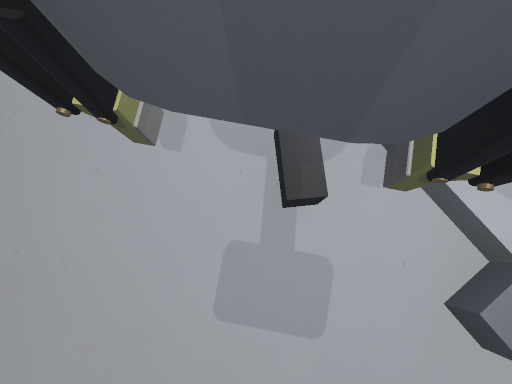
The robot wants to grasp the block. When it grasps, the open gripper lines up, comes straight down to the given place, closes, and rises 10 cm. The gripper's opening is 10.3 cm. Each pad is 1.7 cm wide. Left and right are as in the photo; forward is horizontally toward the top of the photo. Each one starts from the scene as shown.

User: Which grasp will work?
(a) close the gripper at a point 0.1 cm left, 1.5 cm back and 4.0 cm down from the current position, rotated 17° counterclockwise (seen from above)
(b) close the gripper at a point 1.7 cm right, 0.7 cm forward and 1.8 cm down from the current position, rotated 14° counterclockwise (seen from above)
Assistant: (a)

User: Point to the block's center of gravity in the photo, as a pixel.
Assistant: [298, 162]

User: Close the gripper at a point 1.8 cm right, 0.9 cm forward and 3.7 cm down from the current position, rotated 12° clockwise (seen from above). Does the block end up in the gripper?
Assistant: Yes.
